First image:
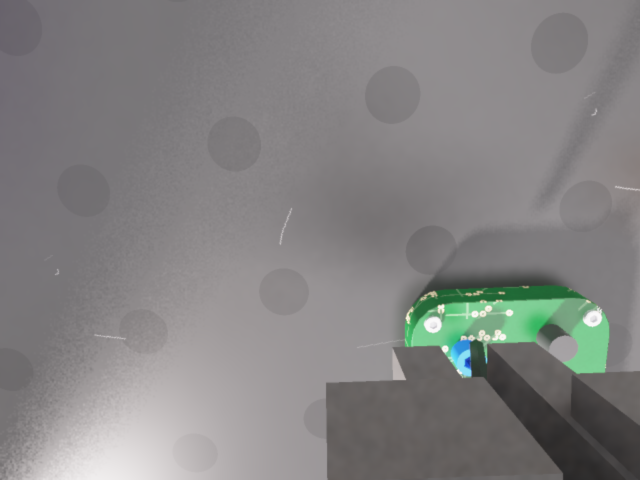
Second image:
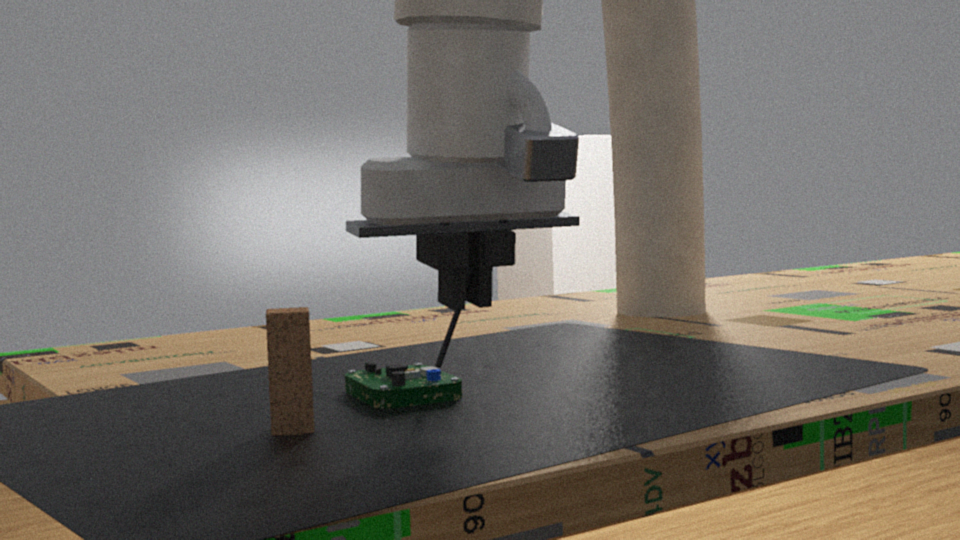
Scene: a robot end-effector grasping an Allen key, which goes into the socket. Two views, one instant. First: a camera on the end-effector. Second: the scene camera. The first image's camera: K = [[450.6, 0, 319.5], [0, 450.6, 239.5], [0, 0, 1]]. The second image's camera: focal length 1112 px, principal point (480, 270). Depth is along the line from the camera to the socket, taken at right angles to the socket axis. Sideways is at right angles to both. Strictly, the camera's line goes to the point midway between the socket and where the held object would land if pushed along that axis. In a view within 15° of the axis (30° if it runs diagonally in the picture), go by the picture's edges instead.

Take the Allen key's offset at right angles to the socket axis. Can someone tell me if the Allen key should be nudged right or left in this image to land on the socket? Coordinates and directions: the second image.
It should be nudged left.
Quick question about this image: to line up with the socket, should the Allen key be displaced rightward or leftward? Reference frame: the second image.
It should be displaced leftward.
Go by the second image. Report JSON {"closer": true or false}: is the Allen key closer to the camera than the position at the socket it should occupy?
{"closer": true}
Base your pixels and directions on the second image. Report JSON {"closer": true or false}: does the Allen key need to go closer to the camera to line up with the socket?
{"closer": false}
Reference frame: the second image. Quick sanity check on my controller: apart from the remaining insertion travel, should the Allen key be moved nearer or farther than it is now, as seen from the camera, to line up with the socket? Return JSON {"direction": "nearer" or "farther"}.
{"direction": "farther"}
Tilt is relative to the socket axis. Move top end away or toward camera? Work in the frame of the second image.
away
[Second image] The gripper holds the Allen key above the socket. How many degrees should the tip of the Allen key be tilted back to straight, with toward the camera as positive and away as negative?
+7°
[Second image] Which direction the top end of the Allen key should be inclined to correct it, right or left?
It should be inclined to the left.
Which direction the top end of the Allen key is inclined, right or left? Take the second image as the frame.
It is inclined to the right.
